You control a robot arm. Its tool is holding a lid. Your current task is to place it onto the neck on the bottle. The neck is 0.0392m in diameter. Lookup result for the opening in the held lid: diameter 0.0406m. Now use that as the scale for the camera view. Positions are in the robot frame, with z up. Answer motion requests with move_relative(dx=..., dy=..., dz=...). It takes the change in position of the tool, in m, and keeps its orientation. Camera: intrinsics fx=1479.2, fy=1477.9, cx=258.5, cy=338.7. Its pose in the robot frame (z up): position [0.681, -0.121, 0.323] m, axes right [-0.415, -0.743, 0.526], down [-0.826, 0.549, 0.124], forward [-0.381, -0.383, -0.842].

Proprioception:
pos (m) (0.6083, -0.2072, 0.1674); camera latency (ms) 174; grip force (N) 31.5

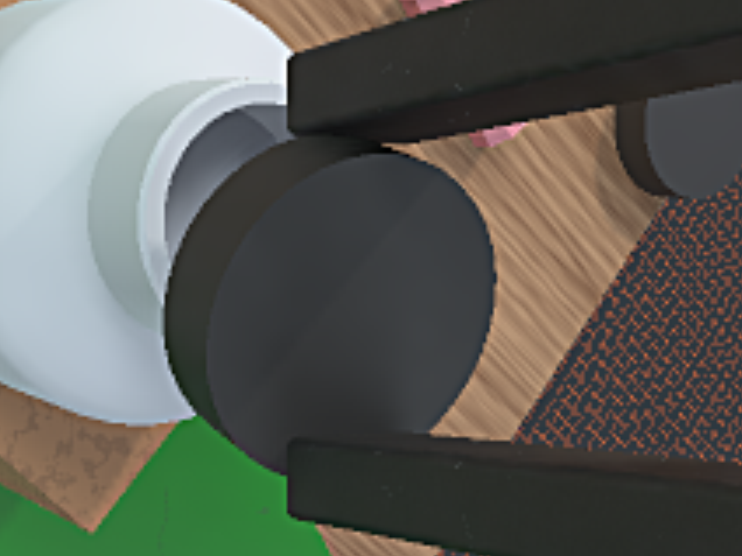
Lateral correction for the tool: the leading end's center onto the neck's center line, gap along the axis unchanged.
move_relative(dx=0.0066, dy=-0.0066, dz=0.0000)
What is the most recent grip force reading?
31.5 N
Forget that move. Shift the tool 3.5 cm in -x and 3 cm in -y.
move_relative(dx=-0.0350, dy=-0.0300, dz=0.0000)
